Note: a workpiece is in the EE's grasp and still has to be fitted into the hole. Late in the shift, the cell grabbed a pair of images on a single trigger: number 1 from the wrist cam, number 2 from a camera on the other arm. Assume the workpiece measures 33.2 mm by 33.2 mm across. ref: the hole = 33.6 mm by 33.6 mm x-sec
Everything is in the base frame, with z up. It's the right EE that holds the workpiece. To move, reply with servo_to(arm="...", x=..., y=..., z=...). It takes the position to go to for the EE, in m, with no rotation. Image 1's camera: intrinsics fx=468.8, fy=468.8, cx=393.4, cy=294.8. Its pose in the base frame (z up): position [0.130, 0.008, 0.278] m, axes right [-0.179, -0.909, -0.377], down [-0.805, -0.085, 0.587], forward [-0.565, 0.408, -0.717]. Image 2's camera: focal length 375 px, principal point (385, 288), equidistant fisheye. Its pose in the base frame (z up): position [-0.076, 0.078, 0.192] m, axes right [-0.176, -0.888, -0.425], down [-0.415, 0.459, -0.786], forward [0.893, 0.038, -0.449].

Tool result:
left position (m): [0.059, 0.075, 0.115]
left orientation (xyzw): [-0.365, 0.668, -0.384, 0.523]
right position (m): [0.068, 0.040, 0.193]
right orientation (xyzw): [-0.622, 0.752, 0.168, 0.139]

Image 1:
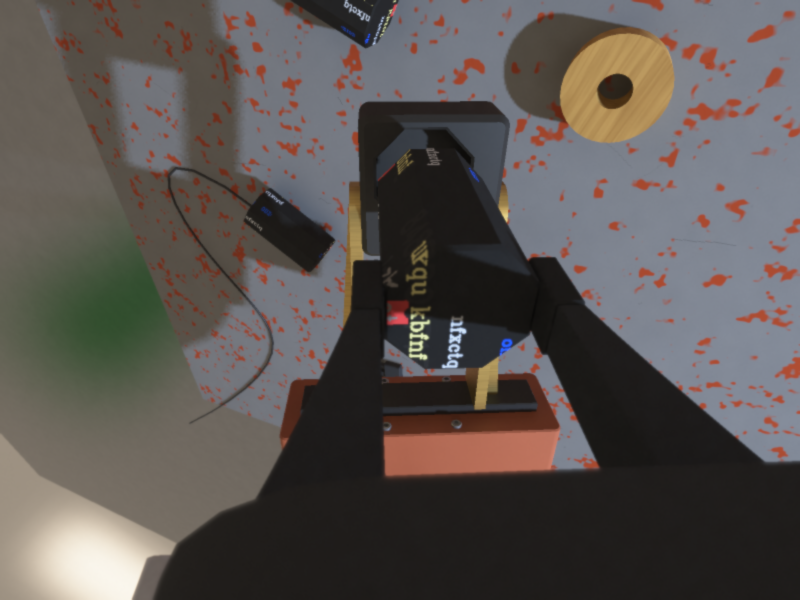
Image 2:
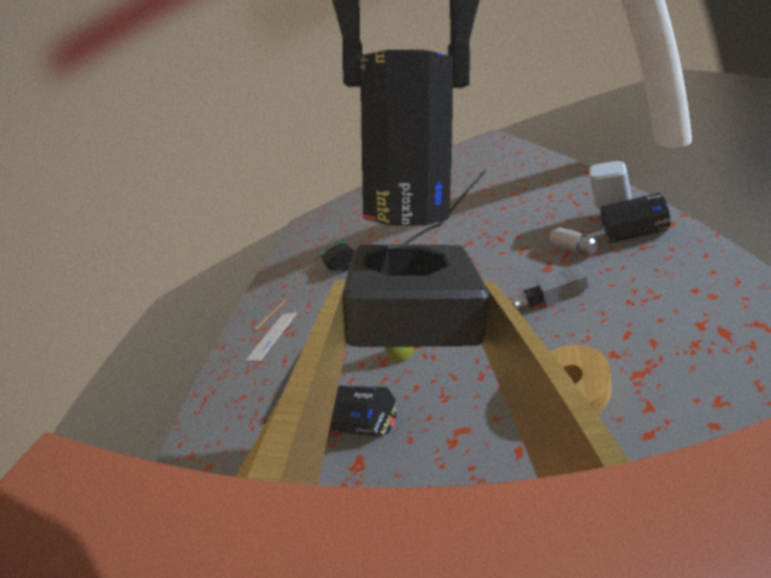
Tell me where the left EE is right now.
[0.059, 0.075, 0.115]
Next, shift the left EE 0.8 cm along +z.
servo_to(arm="left", x=0.059, y=0.075, z=0.123)
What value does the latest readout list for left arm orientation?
[-0.365, 0.668, -0.384, 0.523]
